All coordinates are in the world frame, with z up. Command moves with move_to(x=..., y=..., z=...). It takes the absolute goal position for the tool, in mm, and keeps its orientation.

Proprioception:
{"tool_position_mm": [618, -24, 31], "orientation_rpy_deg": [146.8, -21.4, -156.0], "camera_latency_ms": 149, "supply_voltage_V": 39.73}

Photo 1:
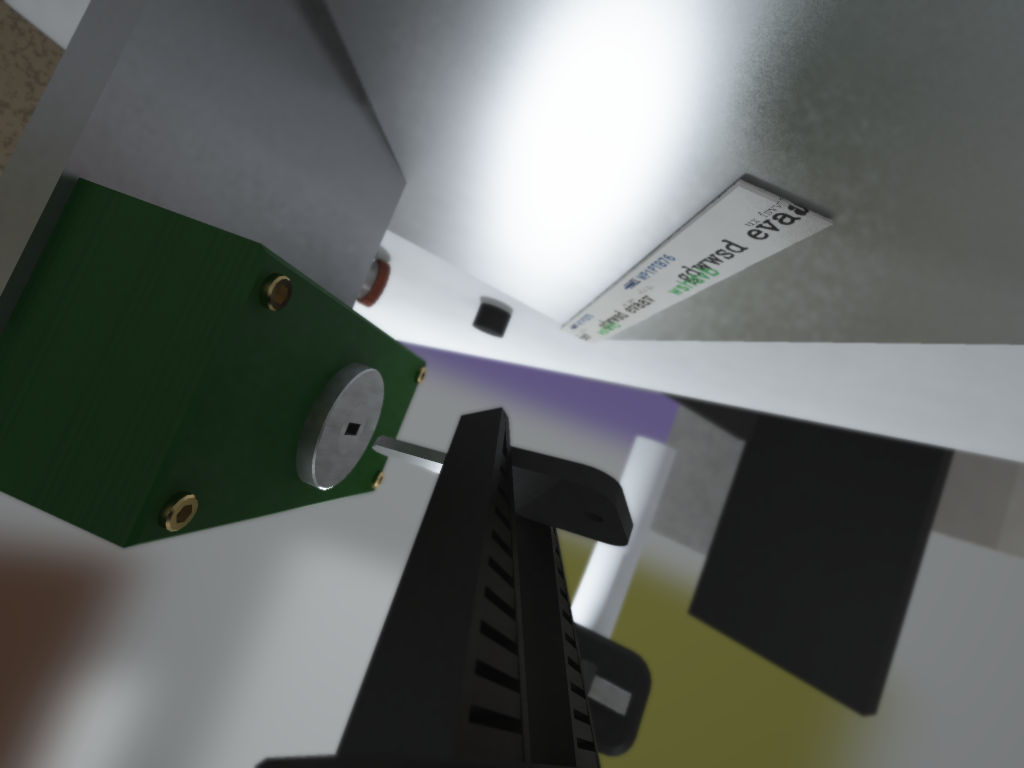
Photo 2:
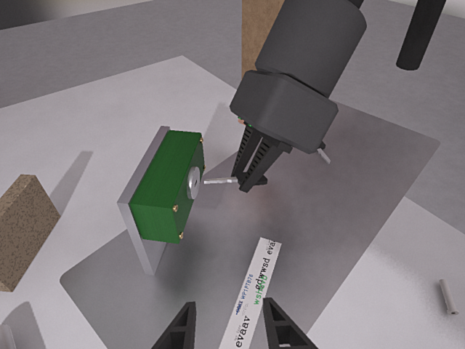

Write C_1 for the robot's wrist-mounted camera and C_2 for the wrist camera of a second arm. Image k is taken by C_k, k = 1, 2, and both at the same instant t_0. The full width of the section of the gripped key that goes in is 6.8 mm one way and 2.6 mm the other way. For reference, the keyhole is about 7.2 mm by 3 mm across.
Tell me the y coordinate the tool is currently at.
-24
